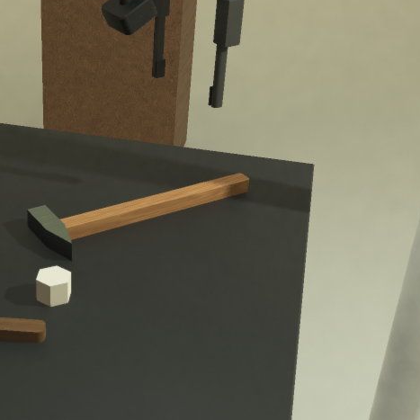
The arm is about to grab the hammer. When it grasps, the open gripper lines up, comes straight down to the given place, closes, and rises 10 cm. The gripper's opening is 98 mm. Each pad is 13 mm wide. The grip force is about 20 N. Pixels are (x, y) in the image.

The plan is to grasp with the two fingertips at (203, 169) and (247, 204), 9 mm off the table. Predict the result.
It swings in the fingers, since they grip too far from its center of mass.
